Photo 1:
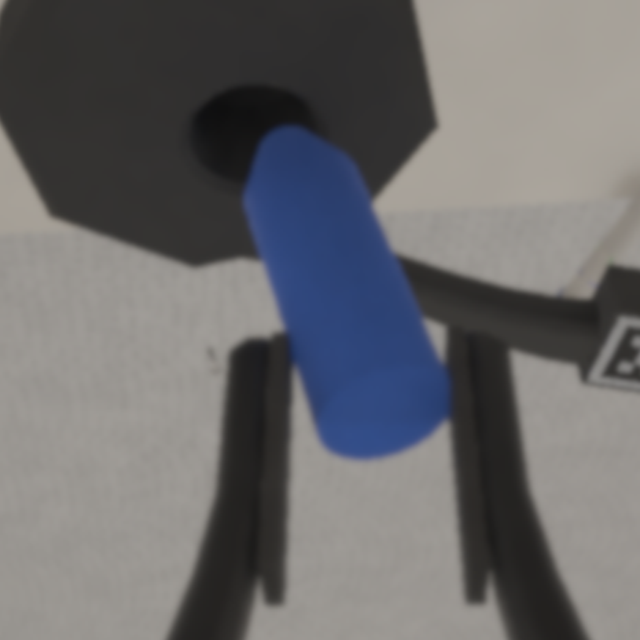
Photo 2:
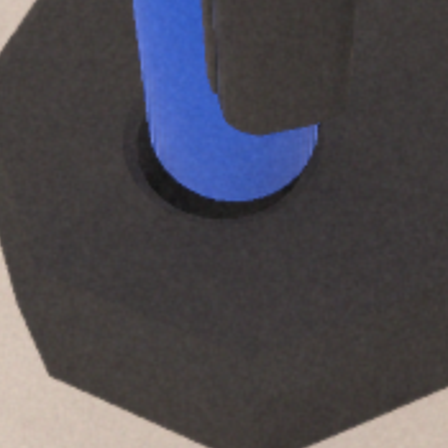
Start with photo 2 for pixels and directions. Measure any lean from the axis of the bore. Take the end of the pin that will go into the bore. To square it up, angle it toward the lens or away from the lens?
Toward the lens
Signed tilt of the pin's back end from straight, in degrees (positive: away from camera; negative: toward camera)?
-9°
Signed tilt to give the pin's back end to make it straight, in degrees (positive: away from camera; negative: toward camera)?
+9°
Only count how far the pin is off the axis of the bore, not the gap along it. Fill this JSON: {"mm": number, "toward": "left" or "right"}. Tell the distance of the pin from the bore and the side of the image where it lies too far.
{"mm": 0.7, "toward": "right"}
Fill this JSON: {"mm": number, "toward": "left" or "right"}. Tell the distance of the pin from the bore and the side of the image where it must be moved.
{"mm": 0.7, "toward": "left"}
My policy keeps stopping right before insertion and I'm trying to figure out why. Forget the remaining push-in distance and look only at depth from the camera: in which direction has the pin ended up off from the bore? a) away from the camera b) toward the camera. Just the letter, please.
b
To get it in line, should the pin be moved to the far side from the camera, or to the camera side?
To the far side from the camera, 3.7 mm.
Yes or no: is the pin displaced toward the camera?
Yes
